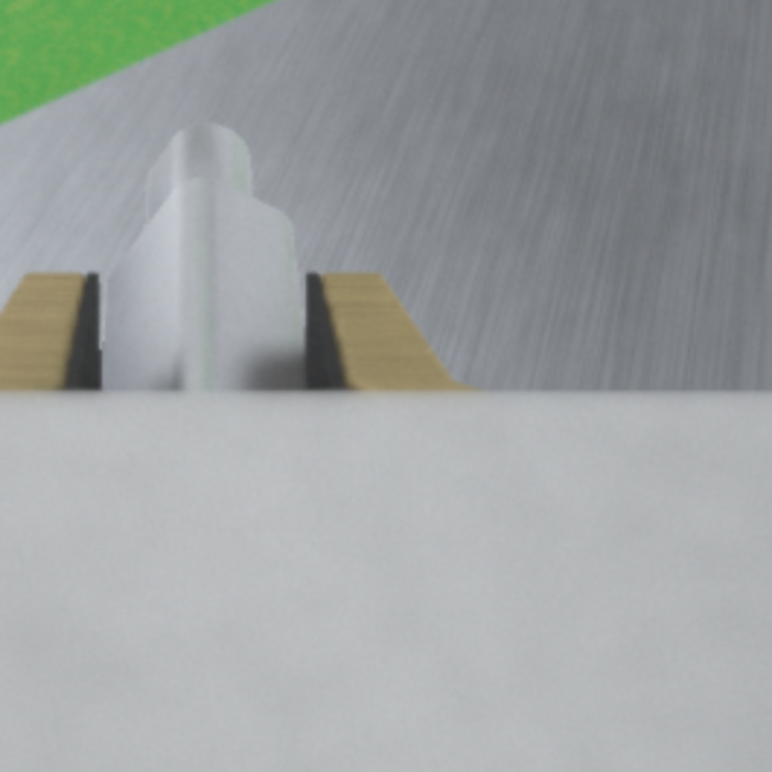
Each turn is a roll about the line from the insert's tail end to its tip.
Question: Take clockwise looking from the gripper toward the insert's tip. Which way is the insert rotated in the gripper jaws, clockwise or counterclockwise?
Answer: clockwise
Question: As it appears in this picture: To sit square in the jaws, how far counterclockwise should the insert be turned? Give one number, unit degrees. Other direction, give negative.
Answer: 31
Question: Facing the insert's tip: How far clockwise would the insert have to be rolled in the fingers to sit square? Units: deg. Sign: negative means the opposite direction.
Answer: 31
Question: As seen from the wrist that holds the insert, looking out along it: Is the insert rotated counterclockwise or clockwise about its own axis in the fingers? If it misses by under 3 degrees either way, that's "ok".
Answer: clockwise
